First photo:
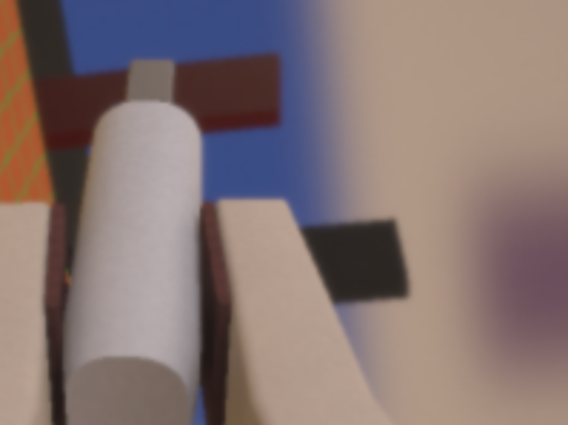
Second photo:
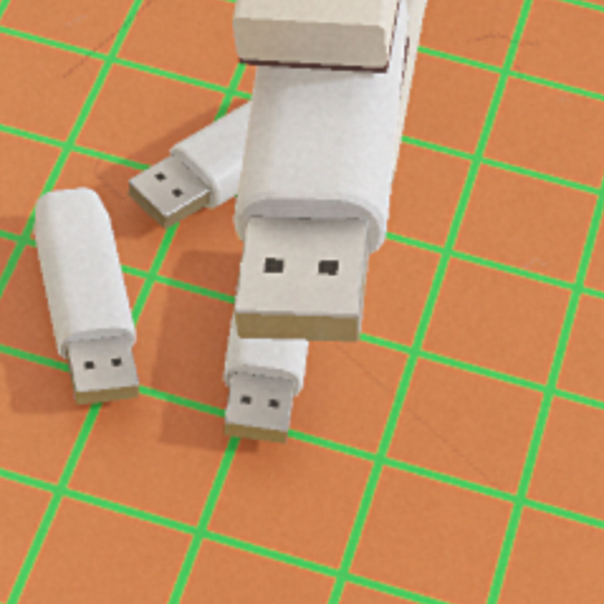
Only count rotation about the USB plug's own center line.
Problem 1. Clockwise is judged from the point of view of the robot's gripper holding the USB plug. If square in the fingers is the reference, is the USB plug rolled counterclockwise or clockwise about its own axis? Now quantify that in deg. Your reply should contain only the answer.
0 deg
